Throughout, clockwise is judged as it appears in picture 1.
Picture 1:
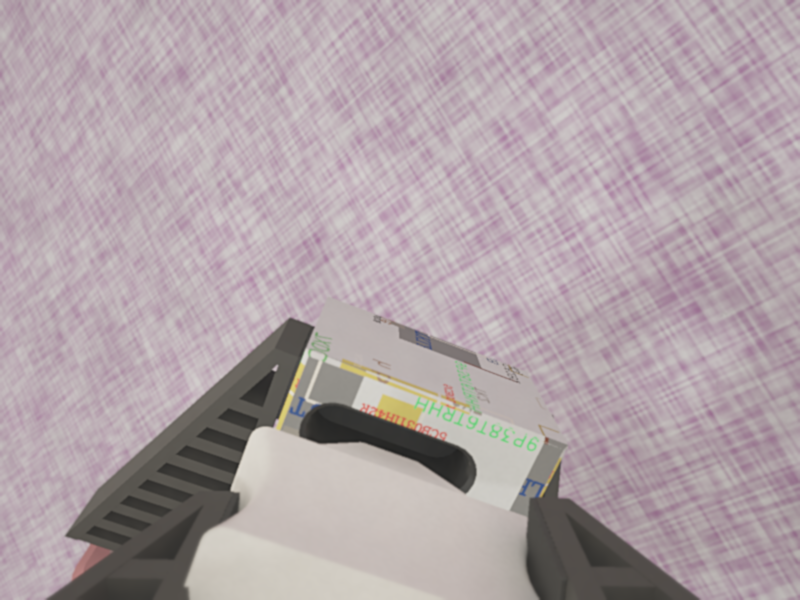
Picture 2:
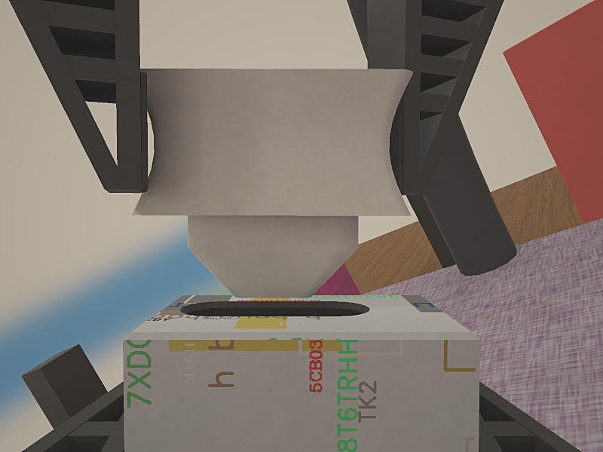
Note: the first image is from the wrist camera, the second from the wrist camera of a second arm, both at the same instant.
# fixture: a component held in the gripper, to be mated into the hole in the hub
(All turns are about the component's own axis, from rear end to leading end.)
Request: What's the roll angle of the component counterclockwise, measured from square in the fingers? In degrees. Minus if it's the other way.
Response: -20
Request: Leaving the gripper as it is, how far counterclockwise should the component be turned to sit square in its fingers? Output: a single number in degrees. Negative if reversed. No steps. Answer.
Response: 20
